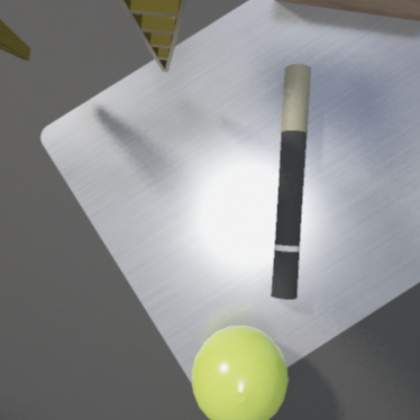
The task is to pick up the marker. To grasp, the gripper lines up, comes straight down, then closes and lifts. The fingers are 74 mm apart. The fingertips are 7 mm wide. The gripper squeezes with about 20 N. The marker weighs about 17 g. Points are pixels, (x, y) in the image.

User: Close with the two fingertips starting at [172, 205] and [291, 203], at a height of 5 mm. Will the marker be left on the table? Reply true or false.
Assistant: true
